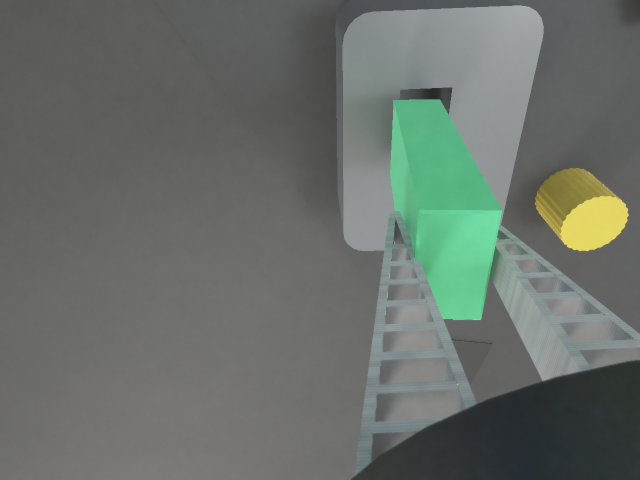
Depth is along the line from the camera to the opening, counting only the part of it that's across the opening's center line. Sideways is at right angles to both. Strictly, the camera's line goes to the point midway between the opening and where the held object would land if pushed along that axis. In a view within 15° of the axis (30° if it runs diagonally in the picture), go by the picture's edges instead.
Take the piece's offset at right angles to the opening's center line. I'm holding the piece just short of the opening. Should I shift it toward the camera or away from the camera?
I should shift it away from the camera.
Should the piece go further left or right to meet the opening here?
right
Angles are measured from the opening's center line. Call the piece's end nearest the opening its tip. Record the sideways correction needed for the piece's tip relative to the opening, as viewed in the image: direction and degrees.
Left, 4°
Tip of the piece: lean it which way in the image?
Left
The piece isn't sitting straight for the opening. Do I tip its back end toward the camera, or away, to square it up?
Away
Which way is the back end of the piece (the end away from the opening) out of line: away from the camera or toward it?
Toward it
